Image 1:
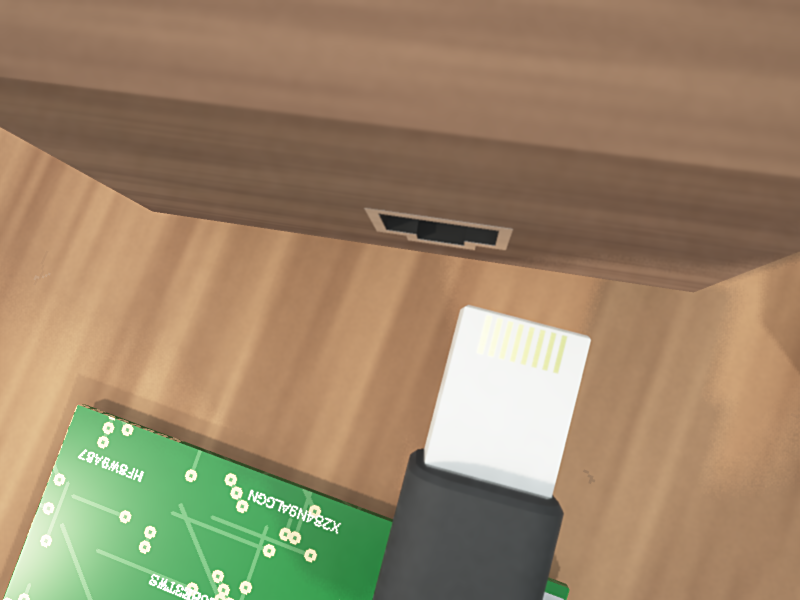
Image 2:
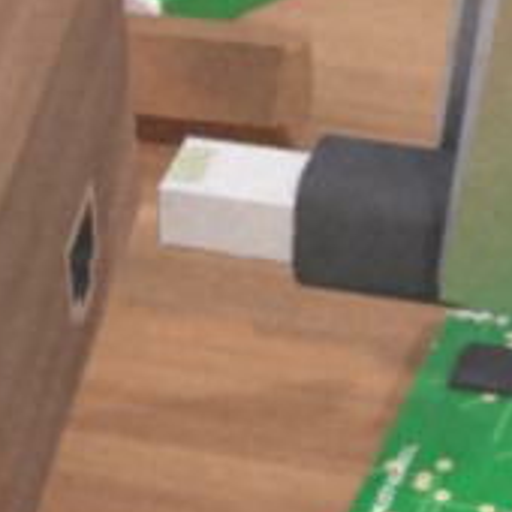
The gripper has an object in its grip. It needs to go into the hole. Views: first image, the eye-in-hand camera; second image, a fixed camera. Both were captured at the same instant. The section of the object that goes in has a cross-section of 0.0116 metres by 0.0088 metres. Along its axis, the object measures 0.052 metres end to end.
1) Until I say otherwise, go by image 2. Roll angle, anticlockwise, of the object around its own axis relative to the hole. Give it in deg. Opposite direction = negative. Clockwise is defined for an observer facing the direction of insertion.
-5

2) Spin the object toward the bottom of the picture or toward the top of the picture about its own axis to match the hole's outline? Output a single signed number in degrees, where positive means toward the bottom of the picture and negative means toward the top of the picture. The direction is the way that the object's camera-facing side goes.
5

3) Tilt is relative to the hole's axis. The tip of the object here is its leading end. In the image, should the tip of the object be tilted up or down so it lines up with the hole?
down

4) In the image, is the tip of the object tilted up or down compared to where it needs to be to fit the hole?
up

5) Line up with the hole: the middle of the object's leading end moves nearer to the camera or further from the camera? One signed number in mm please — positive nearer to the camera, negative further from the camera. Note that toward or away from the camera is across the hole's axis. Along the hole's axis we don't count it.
6.7

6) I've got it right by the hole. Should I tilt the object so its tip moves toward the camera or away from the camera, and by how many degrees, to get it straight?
Tip toward the camera, 3°

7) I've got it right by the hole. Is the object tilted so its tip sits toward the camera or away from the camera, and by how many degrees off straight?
Tip away from the camera, 3°

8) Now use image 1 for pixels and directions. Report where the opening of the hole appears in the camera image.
(439, 230)

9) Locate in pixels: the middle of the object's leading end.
(522, 321)

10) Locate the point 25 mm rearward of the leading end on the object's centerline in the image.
(456, 579)

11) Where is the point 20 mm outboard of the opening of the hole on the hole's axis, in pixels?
(406, 426)

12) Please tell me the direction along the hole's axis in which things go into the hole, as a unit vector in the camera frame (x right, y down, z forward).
[0.17, -0.98, 0.11]

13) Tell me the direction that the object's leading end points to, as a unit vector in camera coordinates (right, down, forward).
[0.25, -0.97, 0.04]

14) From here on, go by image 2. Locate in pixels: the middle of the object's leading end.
(172, 189)

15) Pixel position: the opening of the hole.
(81, 252)

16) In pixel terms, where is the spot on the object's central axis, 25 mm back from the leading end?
(401, 221)

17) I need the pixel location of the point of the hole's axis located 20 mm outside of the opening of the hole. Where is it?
(268, 259)

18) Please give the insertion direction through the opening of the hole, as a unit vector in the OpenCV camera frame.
[-0.98, -0.05, 0.19]

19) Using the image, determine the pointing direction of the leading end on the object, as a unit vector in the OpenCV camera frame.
[-0.96, -0.16, 0.22]

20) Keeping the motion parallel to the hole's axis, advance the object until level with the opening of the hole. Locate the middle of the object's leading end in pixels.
(97, 186)

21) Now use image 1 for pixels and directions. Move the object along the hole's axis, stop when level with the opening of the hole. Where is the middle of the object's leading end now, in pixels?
(534, 238)

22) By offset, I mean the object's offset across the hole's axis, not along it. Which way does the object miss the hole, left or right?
right

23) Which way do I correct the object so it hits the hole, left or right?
left

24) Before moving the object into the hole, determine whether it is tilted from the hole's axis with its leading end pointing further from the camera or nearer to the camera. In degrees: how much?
nearer, 3°

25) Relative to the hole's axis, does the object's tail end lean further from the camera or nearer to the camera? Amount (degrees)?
further, 3°
